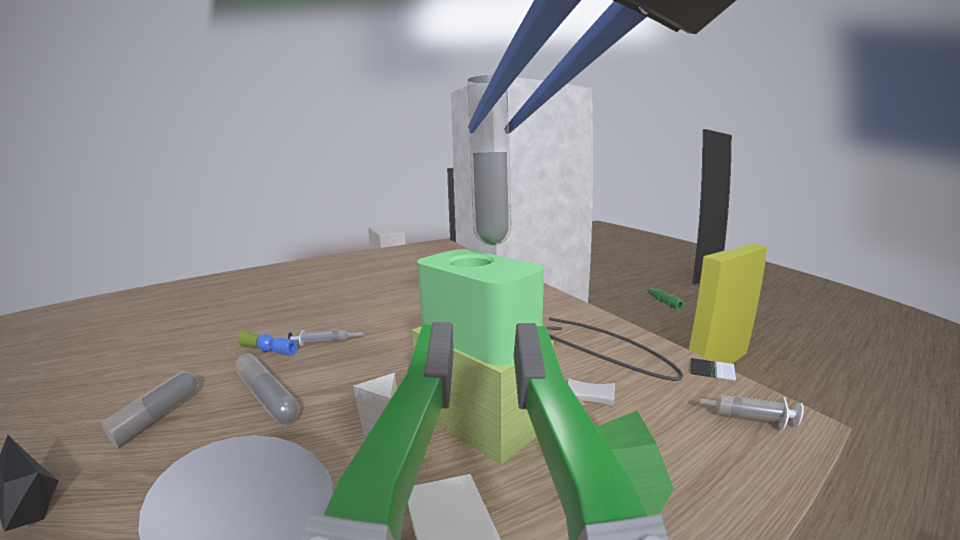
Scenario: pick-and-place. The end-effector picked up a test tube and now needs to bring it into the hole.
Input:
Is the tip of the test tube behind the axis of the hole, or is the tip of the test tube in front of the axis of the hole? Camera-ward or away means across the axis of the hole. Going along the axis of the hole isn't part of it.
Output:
behind
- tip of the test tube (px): [492, 244]
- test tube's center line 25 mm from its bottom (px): [491, 208]
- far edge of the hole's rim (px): [470, 255]
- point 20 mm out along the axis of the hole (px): [469, 230]
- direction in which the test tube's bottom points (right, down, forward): [0.04, 0.96, 0.28]
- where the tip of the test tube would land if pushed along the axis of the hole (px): [493, 256]
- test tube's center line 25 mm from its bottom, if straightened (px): [492, 208]
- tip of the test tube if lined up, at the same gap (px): [470, 248]
